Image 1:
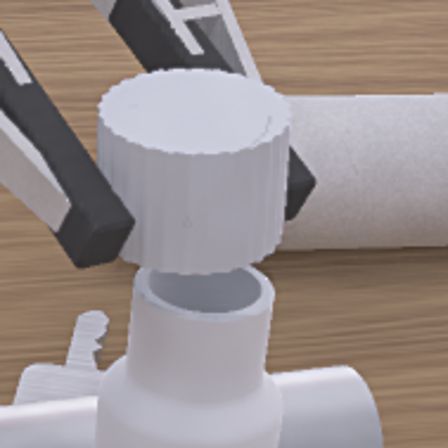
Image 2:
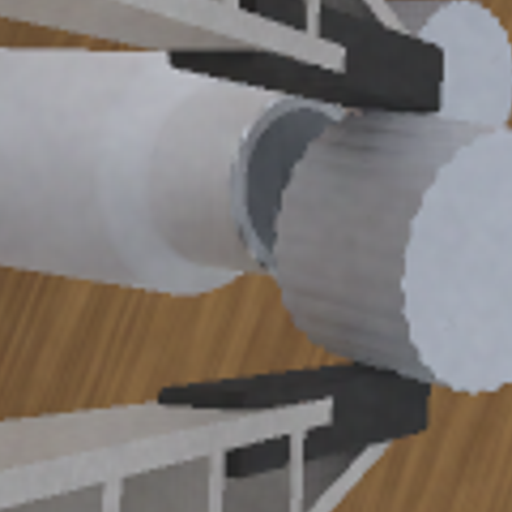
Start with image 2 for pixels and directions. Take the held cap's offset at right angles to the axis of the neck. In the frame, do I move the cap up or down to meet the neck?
up
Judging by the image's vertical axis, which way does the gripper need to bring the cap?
Up
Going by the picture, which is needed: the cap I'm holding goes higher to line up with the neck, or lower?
higher
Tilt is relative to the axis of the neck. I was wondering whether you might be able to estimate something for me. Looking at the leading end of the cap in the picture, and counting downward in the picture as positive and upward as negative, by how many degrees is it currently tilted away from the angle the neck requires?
-4°
